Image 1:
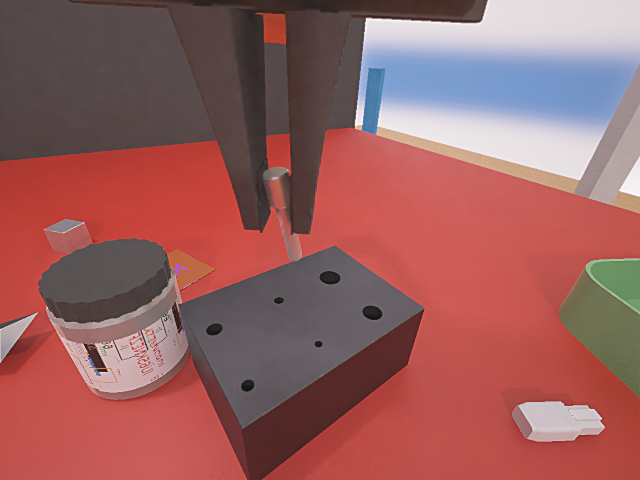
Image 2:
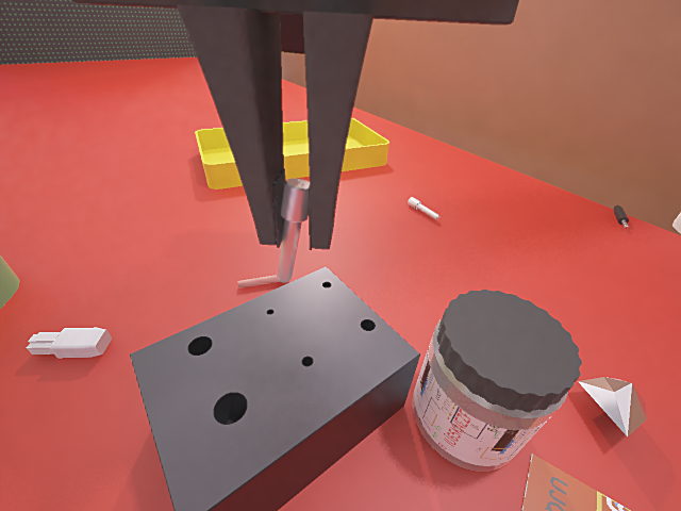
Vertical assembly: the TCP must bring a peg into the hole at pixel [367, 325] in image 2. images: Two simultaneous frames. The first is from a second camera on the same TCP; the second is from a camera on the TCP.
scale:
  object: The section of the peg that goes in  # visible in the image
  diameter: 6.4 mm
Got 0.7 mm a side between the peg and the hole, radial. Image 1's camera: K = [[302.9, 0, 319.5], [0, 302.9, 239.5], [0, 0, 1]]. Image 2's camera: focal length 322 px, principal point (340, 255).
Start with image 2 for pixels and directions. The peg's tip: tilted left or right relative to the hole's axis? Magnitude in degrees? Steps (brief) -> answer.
Tip at (283, 280)
30 mm back along its center line: (294, 216)
If it were straight, that would be at (277, 218)
The difference has a component of 15.6 px right
At about 2.78 px/mm, that's 15.6 / 2.78 = 5.6 mm
Its back end leans asin(5.6 / 30) = 11° that way, so its tip points left
Final answer: left, 11°

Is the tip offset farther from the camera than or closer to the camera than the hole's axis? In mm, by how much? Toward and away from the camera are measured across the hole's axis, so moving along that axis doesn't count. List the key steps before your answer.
Image 2: tip at (283, 280), hole at (367, 325)
Image 1: tip at (296, 259), hole at (214, 329)
Let g be the gap along the axis, d the offset away from image 2's camera, and s the offset to the right in image 2
s ≈ -39.0 mm
In image 2 it looks 12.2 mm out along the axis: 0.65 g + 0.75 d + 0.14 s = 12.2
In image 1 it looks 20.5 mm out along the axis: 0.7 g - 0.66 d + 0.28 s = 20.5
Solving: g = 36.9 mm, d = -8.4 mm
Final answer: closer, 8.4 mm

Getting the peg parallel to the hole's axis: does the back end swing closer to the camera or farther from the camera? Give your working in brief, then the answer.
If it were straight, the peg would be seen about 48° from end-on
It's seen about 53° from end-on
Its back end leans 53 - 48 = 5° farther from the camera, so its tip points closer to the camera
Final answer: closer

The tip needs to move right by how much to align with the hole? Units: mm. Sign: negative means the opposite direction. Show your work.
Tip at (283, 280), hole at (367, 325)
Gap along the axis ≈ 37.0 mm
Pushed straight in, it lands at (288, 337)
Its miss has a component of 78.6 px left
Scale that way ≈ 2.01 px/mm
Offset = 78.6 / 2.01 = 39.1 mm
Final answer: +39.1
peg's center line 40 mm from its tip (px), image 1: (276, 179)
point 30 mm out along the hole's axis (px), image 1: (205, 280)
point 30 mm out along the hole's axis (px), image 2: (373, 281)
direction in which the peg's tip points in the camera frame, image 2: [-0.22, 0.83, 0.51]
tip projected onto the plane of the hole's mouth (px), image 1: (295, 318)

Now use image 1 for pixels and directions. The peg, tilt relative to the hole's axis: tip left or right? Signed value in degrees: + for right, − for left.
+12

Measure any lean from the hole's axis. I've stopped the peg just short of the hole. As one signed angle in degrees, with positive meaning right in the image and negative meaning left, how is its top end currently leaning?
-12°
